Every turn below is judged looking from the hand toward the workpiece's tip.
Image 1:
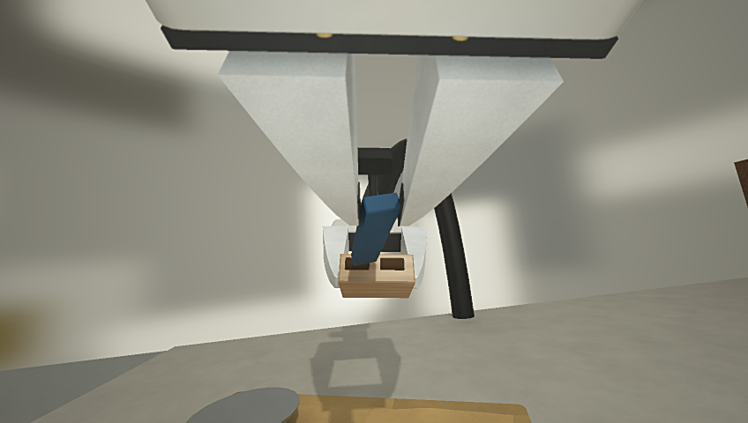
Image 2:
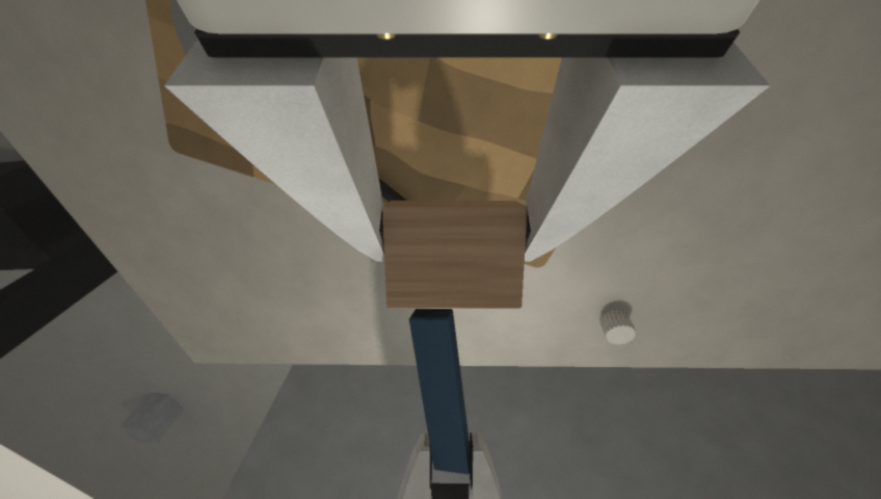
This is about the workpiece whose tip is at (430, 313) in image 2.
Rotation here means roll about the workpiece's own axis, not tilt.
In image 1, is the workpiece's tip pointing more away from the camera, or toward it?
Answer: away
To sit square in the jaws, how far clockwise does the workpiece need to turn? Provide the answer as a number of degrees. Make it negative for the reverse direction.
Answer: 14
